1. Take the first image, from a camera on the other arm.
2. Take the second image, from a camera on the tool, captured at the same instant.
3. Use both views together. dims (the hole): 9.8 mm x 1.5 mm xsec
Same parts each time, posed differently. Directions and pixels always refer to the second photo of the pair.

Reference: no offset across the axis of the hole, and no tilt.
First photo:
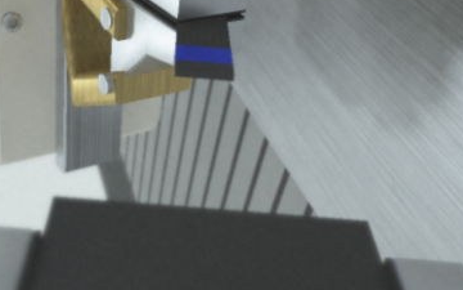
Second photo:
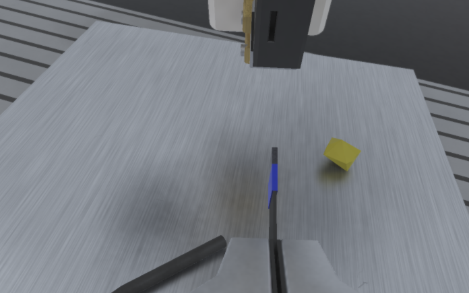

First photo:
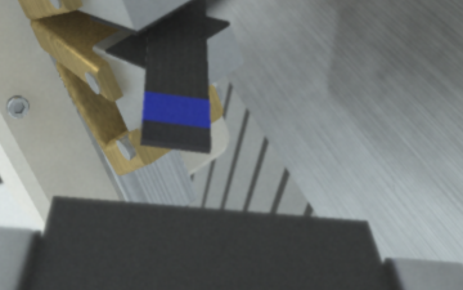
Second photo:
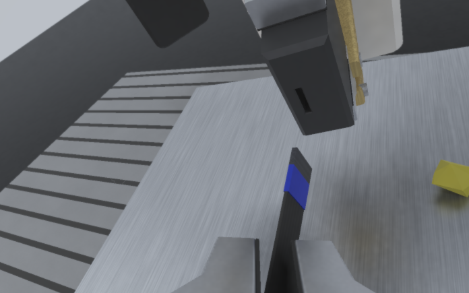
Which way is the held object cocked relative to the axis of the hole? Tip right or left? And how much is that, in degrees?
11° right

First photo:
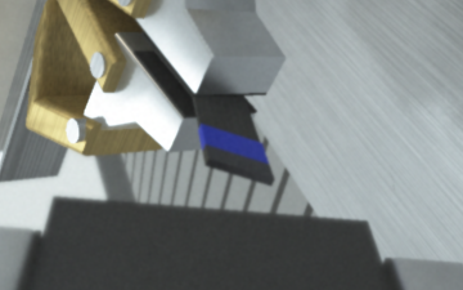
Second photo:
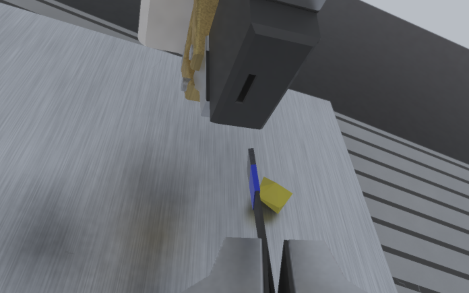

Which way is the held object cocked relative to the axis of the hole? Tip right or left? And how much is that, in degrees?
5° left

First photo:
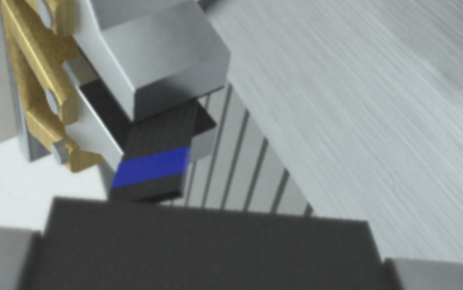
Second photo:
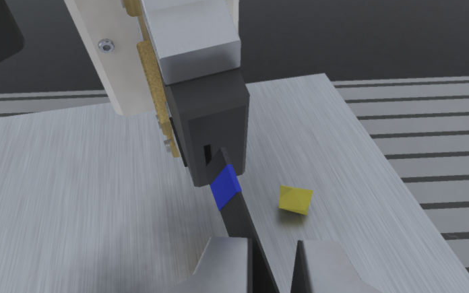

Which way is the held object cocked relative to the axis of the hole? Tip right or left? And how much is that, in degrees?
0°
